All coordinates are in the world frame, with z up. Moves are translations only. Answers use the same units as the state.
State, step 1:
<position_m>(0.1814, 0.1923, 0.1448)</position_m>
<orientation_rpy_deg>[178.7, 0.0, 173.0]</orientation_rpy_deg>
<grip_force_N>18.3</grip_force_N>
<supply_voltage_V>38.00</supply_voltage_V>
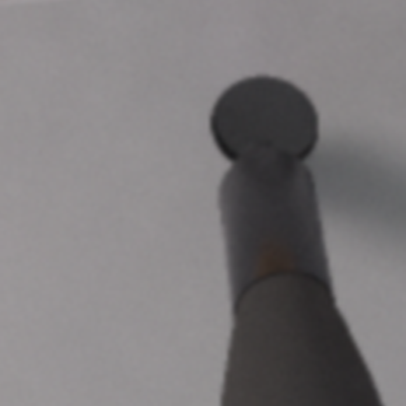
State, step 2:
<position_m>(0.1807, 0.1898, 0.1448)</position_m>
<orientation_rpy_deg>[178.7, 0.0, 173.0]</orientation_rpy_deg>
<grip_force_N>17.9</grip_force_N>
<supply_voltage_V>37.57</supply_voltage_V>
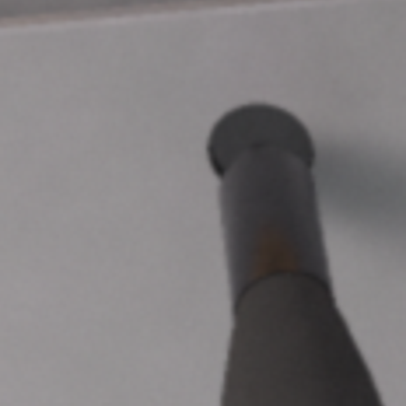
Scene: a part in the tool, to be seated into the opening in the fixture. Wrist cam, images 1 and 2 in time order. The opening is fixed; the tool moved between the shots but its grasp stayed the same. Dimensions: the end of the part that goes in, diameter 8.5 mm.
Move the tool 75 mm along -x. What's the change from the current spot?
(-0.0750, 0.0000, 0.0000)
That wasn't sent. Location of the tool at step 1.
(0.1814, 0.1923, 0.1448)
